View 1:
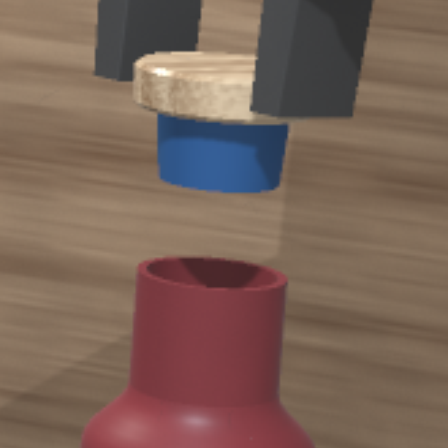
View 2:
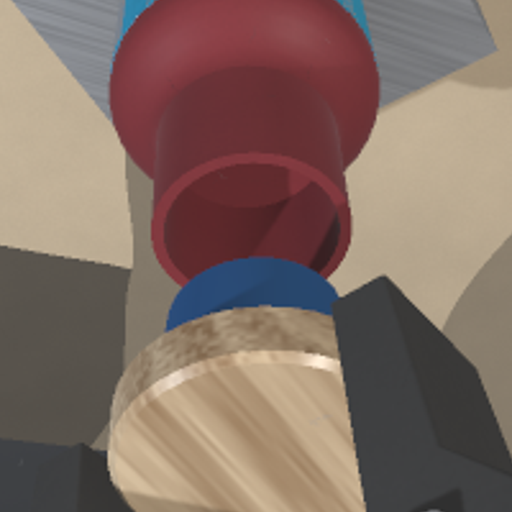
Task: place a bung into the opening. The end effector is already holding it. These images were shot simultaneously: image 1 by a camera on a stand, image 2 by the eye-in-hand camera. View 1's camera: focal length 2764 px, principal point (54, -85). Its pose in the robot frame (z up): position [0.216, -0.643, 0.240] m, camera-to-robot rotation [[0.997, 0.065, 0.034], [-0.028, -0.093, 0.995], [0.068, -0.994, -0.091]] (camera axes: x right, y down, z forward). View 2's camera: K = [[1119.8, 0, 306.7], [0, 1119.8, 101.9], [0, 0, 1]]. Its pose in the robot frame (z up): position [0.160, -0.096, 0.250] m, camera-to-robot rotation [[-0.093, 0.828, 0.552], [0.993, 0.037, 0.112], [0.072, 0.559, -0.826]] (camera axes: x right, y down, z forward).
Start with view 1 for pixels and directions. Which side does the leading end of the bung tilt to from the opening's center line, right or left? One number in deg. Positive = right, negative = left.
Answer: 0
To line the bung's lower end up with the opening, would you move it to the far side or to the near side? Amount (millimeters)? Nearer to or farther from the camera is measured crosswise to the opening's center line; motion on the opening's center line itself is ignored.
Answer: 0.0 mm
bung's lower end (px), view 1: (218, 180)
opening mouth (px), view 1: (212, 273)
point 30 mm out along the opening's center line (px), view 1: (222, 129)
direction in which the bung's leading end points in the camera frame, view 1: [-0.07, 0.99, 0.09]
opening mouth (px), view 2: (252, 233)
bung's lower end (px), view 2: (256, 323)
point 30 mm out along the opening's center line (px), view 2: (259, 382)
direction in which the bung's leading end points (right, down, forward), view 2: [-0.07, -0.56, 0.83]
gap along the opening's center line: 19.3 mm
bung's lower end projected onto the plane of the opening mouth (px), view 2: (252, 233)
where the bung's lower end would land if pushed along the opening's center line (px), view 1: (211, 273)
